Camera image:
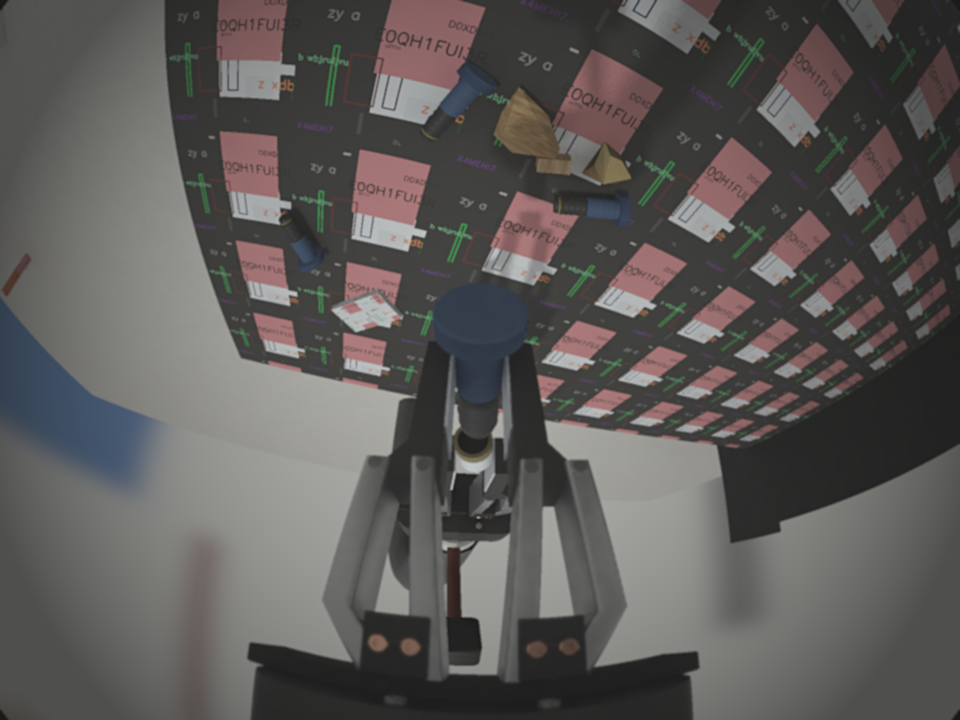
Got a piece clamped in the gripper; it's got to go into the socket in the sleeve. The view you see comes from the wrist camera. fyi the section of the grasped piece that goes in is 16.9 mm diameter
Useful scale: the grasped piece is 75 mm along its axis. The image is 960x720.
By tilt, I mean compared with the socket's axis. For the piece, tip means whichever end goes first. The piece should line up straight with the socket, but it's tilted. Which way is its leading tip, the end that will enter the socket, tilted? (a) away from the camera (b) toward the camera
b
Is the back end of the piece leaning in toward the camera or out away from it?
away
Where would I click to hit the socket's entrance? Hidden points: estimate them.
(472, 439)
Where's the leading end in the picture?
(478, 425)
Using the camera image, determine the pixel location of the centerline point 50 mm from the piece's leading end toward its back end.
(479, 357)
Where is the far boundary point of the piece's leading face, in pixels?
(476, 412)
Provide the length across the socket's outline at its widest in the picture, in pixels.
32 px
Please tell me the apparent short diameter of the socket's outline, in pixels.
29 px
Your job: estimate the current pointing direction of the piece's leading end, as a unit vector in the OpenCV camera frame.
[-0.02, 0.69, 0.72]
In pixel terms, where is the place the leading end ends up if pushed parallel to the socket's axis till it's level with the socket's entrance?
(479, 436)
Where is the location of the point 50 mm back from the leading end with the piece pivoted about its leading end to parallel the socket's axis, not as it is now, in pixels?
(471, 371)
